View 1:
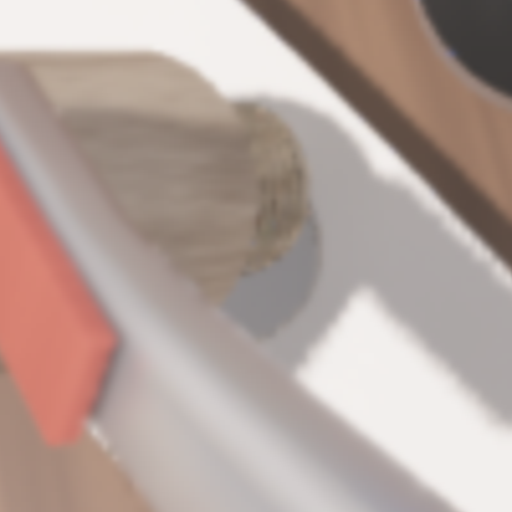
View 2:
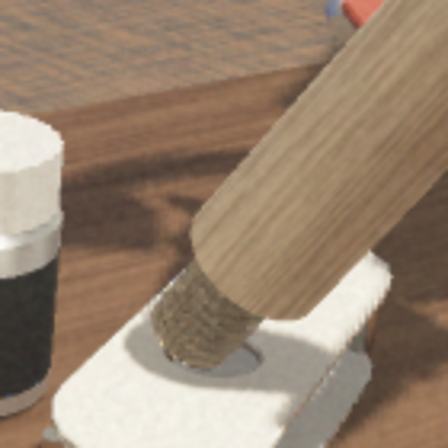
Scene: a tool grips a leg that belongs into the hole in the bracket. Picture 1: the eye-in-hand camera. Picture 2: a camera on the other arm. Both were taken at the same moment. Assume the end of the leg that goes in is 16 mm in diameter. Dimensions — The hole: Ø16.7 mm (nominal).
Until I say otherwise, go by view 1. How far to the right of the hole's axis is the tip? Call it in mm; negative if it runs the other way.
1.7

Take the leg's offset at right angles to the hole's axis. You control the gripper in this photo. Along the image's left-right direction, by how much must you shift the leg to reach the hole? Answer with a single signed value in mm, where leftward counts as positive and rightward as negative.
+1.7 mm

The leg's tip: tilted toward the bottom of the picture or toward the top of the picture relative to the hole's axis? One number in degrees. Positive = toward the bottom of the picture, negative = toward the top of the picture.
-9

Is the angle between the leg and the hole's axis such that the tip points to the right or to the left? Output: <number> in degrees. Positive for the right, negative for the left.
30

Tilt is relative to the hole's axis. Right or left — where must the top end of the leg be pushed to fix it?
It must be pushed to the right.

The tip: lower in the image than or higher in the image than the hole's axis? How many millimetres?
Higher, 4.6 mm
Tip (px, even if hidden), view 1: [237, 189]
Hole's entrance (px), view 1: [229, 252]
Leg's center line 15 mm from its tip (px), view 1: [159, 197]
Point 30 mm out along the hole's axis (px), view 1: [231, 164]
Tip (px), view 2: [188, 334]
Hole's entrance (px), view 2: [212, 352]
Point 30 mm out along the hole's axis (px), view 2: [236, 193]
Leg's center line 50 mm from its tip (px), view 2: [365, 140]
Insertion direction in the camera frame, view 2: [-0.04, 0.85, 0.53]
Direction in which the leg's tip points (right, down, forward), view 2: [-0.41, 0.53, 0.75]
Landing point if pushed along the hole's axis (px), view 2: [185, 353]
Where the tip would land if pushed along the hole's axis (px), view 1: [237, 200]

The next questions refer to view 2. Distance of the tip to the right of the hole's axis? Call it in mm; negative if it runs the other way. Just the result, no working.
-4.6

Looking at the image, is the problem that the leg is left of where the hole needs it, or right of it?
It's left of it.
